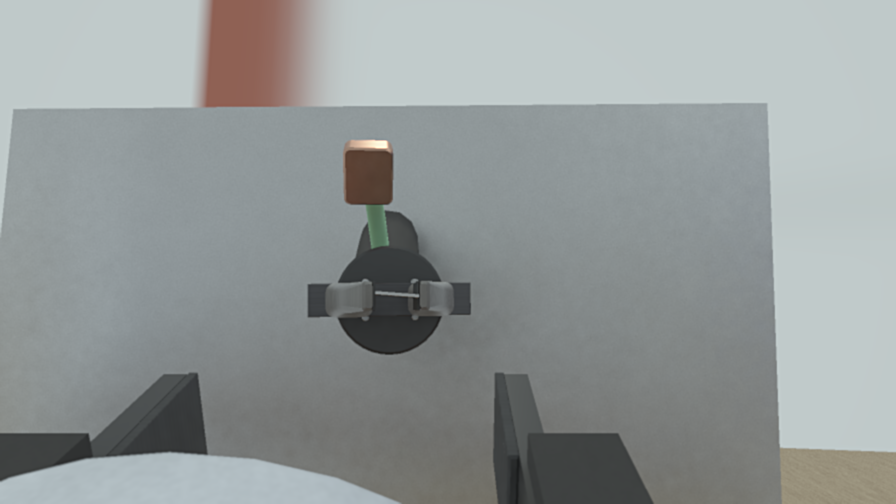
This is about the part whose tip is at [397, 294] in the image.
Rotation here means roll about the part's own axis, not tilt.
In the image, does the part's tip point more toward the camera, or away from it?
toward

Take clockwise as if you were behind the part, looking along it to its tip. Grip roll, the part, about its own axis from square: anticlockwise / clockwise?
anticlockwise

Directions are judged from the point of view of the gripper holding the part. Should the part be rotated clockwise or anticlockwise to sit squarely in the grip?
clockwise
